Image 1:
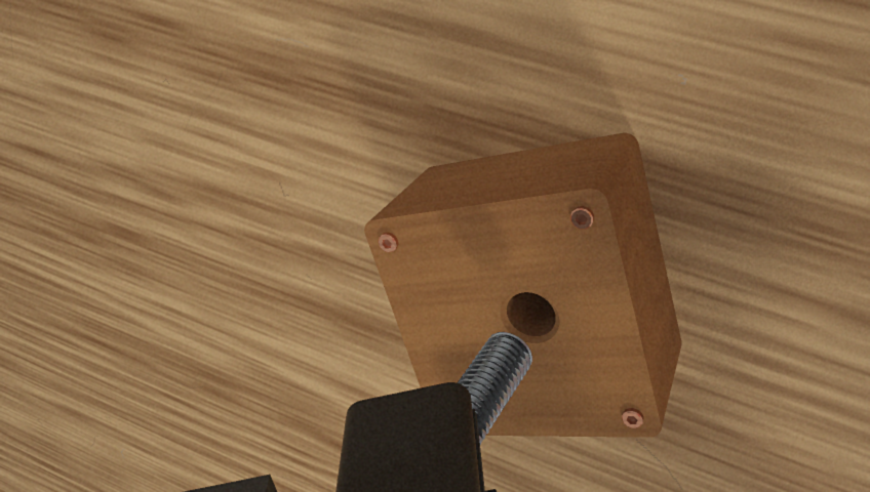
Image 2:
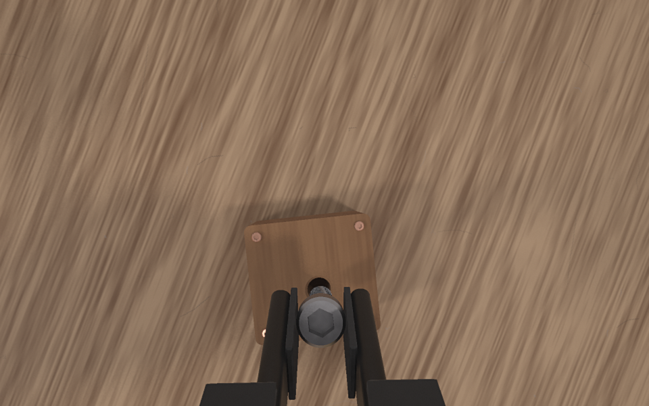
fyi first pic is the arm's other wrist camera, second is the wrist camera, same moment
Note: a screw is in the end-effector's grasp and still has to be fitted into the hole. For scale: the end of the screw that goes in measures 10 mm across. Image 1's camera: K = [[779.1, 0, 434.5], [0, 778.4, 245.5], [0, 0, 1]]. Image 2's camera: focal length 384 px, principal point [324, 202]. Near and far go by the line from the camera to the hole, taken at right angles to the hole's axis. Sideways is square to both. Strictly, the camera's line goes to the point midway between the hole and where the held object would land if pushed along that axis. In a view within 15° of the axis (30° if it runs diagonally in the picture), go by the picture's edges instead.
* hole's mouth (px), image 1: [529, 317]
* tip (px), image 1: [510, 351]
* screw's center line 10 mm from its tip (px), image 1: [489, 381]
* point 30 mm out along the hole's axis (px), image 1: [481, 401]
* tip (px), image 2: [320, 297]
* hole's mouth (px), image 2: [319, 289]
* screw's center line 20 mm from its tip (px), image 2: [320, 306]
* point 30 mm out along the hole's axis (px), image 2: [322, 308]
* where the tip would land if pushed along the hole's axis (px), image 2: [319, 289]
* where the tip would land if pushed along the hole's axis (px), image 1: [529, 317]
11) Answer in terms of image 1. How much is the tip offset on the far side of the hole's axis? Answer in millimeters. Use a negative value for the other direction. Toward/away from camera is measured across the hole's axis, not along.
0.0
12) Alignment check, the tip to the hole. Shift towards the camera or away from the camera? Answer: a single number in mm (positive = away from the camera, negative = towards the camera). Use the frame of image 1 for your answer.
0.0
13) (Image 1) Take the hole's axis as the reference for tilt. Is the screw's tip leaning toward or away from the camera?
It's leaning toward the camera.
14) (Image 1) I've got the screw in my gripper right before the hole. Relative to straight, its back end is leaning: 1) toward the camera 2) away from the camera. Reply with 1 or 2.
2
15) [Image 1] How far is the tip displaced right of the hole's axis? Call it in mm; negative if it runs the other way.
0.1
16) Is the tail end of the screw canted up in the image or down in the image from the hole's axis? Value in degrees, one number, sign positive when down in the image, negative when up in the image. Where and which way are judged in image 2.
-6
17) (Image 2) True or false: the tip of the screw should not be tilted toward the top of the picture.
False
